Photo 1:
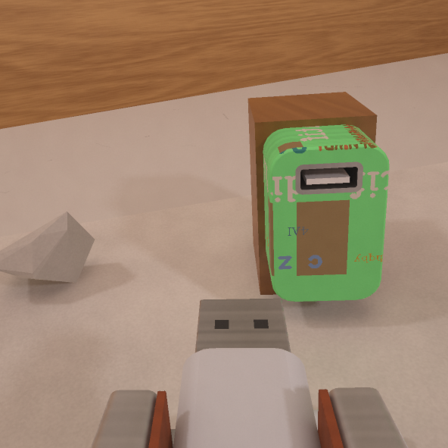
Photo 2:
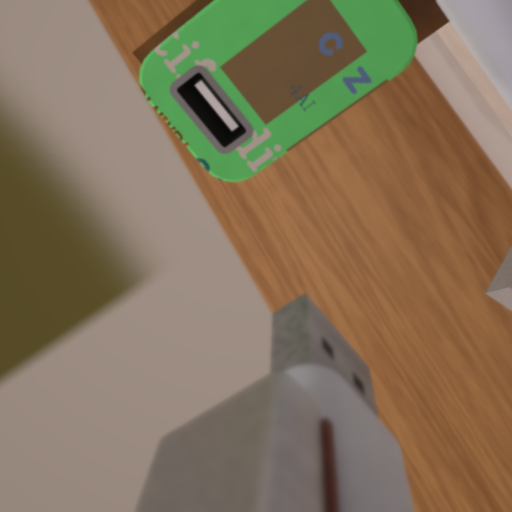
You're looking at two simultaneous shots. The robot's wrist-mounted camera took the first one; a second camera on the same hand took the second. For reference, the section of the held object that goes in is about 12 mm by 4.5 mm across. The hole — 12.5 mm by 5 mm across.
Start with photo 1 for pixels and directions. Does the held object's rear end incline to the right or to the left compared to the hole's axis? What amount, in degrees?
1 deg left
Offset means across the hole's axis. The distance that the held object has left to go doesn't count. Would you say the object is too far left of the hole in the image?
Yes
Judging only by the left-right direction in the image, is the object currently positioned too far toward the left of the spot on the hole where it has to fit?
Yes
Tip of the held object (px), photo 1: (240, 310)
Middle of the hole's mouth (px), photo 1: (328, 178)
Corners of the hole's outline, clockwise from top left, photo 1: (300, 169), (357, 166), (356, 187), (300, 190)
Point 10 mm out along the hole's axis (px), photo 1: (340, 197)
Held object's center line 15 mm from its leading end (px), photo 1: (244, 393)
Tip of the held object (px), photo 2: (321, 340)
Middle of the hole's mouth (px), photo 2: (211, 110)
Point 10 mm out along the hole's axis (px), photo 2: (203, 129)
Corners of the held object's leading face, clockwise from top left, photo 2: (271, 312), (305, 291), (370, 367), (336, 386)
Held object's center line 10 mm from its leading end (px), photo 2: (327, 408)
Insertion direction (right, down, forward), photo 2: [0.06, -0.34, 0.94]
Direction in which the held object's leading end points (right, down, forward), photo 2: [0.05, -0.35, 0.94]
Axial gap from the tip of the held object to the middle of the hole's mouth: 39.2 mm
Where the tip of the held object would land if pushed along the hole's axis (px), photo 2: (311, 194)
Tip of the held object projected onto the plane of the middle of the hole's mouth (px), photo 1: (233, 200)
